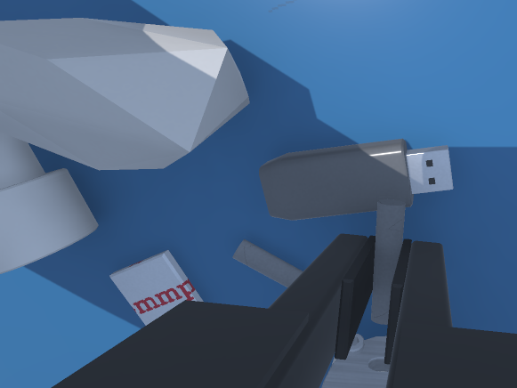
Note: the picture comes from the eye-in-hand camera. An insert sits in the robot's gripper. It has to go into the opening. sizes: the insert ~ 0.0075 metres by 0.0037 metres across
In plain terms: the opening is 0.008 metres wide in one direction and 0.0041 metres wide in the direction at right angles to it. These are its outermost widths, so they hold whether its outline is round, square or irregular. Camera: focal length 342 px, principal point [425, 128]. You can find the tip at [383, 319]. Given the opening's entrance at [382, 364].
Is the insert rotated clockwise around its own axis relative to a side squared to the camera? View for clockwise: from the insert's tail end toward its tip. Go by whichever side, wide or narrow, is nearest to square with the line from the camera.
yes
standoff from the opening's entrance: 10.8 mm
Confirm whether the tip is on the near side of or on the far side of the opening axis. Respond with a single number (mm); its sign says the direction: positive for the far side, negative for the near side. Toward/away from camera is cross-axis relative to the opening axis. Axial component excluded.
+4.9
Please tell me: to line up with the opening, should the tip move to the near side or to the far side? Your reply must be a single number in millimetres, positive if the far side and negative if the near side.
-4.9
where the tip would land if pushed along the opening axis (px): [381, 349]
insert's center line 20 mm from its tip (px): [387, 259]
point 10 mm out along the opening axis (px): [384, 335]
